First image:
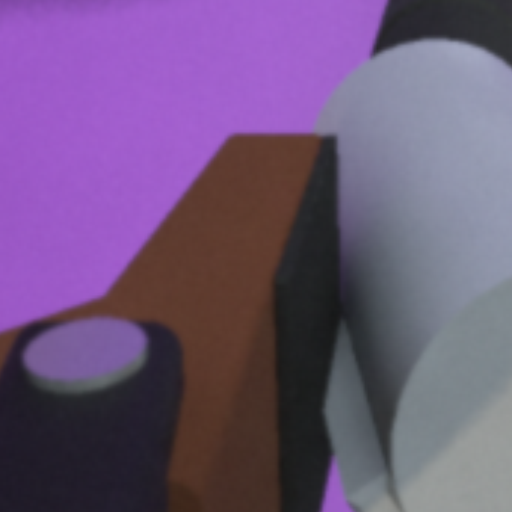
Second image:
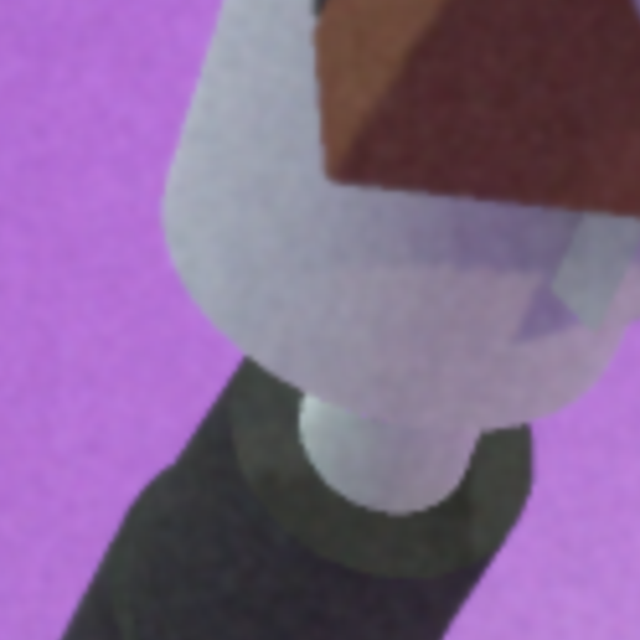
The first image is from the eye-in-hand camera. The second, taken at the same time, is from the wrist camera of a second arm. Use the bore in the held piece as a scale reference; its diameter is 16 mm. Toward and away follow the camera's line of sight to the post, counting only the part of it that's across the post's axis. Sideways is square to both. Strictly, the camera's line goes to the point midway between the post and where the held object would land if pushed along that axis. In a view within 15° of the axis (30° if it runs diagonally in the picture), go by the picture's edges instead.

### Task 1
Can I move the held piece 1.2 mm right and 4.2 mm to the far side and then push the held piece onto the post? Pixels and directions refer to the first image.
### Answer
Not yet. Tilt the held piece's tail end 15° left, pivoting on its leading end. Then make that move, and push it straight on.
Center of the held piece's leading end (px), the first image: x=427, y=154
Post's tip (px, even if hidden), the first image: x=438, y=186
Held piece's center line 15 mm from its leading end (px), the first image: x=471, y=241
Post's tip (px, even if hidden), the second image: x=465, y=311
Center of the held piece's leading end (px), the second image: x=394, y=260
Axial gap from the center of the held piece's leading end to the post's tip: 4.1 mm
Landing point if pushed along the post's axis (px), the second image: x=362, y=314
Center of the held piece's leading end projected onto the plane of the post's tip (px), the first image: x=430, y=134
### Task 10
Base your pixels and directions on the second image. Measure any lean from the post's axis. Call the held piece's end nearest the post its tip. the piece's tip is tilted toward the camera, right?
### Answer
yes
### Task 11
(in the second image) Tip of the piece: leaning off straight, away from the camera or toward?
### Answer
Toward
